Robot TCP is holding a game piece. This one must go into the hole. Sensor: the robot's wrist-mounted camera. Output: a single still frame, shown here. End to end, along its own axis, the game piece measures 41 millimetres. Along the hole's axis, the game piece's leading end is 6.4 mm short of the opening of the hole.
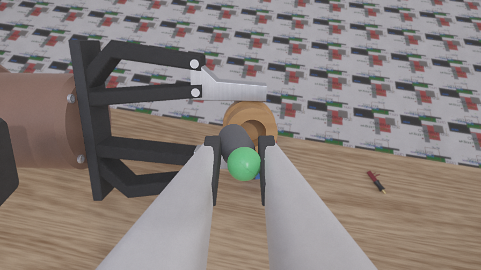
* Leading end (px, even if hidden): (232, 138)
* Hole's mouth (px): (251, 133)
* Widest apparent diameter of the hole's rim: 29 px
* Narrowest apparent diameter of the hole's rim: 27 px
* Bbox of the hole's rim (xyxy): [237, 119, 266, 147]
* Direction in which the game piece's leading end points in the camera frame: [-0.15, -0.28, 0.95]
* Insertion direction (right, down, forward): [-0.06, -0.30, 0.95]
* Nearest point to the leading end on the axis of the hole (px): (253, 137)
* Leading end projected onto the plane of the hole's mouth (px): (232, 134)
